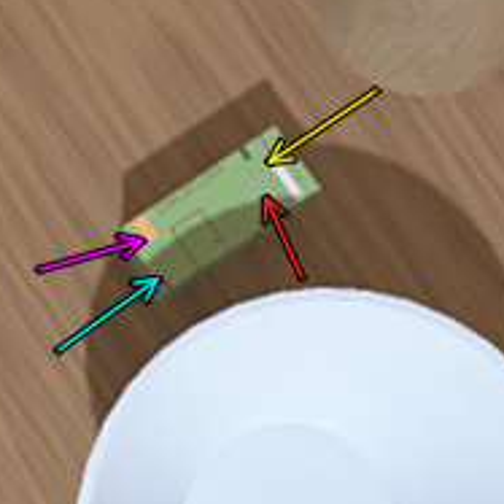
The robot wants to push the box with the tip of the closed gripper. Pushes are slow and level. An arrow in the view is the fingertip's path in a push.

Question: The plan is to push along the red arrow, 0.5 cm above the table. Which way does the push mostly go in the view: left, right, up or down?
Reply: up

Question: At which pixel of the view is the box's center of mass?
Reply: [215, 218]

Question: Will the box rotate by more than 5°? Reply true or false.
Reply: true
